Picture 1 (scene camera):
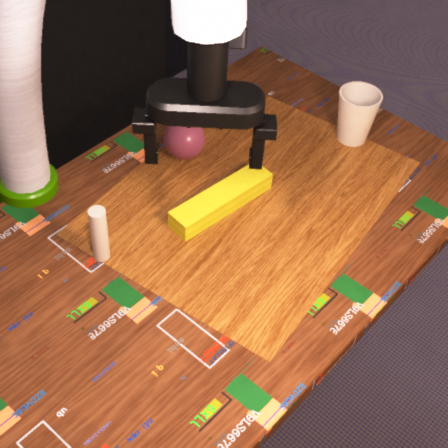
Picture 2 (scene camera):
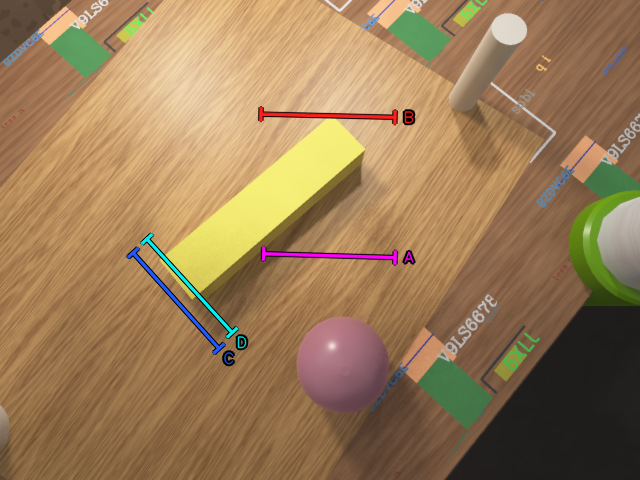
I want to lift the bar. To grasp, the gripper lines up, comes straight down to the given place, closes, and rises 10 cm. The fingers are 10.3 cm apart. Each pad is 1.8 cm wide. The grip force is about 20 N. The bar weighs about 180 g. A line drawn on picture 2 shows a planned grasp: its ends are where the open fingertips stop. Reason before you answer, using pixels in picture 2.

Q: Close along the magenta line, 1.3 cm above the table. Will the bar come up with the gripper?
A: Open fingertips: (263, 253) and (395, 257)
Way in: a finger hits the bar at (259, 238).
Answer: No
